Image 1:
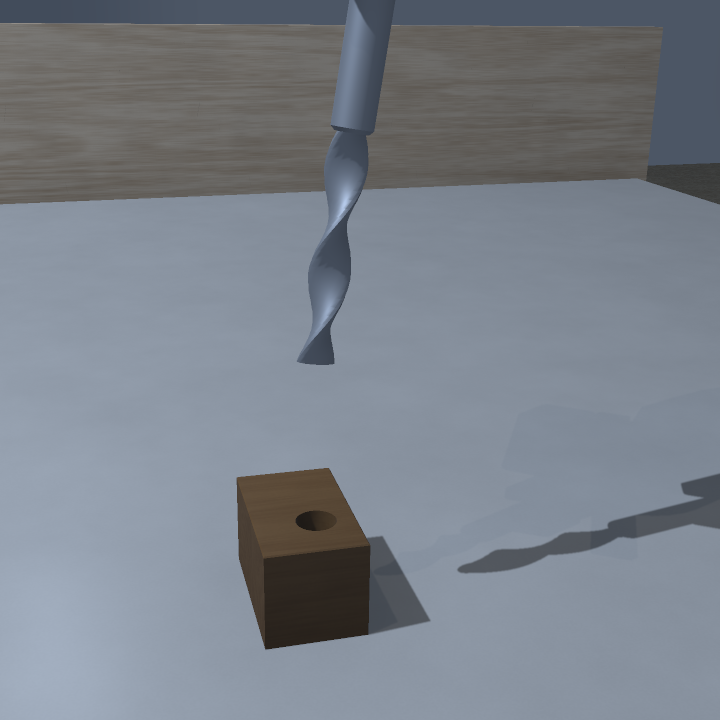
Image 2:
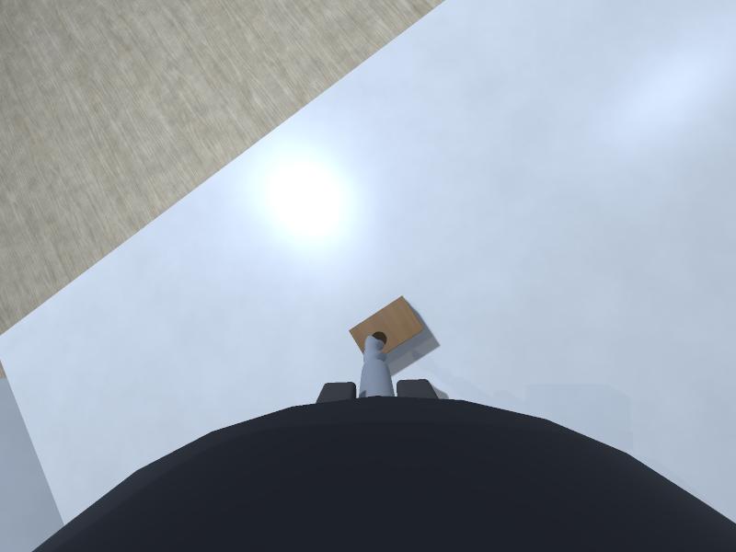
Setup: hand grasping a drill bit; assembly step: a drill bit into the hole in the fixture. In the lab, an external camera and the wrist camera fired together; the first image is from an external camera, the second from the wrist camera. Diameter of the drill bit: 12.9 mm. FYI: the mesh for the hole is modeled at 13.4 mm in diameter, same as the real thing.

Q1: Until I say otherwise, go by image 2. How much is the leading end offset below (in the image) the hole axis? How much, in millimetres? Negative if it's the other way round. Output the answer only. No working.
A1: -1

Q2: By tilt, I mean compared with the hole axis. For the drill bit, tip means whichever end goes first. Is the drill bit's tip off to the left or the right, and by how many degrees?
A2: The left, 8.1°

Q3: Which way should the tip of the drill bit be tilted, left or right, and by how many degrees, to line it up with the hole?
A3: Right, 8.1 degrees

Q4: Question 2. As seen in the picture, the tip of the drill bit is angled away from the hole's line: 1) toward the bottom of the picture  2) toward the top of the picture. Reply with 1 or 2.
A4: 2

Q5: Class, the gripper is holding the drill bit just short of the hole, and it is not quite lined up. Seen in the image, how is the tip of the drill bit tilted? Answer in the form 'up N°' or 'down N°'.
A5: up 6.1°

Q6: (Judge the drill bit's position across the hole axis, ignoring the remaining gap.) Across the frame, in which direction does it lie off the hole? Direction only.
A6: right

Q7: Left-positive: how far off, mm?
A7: -3 mm
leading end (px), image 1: (315, 362)
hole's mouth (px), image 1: (316, 520)
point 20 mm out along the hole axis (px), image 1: (316, 464)
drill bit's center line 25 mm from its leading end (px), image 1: (328, 282)
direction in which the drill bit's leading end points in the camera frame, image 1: [-0.16, 0.96, 0.24]
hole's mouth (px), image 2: (378, 339)
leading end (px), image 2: (374, 343)
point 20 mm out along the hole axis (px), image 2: (375, 341)
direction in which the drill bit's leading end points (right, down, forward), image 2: [0.01, 0.02, 1.00]
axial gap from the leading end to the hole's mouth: 53 mm
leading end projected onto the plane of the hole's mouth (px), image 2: (382, 337)
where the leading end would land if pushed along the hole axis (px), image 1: (315, 515)

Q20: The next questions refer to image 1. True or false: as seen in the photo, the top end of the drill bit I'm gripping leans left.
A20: False

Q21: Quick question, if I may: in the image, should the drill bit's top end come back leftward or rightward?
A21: It should come back 8.5° leftward.

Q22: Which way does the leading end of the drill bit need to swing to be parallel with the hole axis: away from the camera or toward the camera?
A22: away

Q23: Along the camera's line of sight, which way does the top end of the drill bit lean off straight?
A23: Away from the camera
